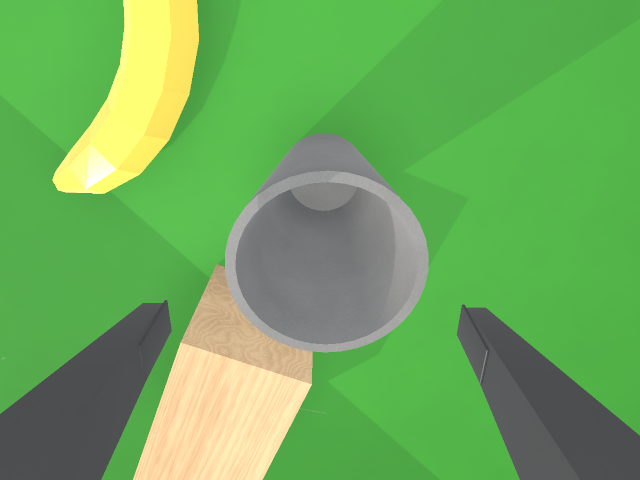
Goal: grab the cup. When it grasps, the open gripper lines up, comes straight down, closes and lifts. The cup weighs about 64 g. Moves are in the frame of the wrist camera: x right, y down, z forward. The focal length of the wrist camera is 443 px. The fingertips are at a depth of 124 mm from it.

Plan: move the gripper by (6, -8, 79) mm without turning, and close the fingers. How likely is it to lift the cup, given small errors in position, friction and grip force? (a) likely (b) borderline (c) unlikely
b

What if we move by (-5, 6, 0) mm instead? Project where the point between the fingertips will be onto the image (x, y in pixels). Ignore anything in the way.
(297, 340)

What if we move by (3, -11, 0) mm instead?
(325, 277)

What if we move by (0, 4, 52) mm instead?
(316, 304)

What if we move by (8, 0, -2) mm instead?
(345, 319)
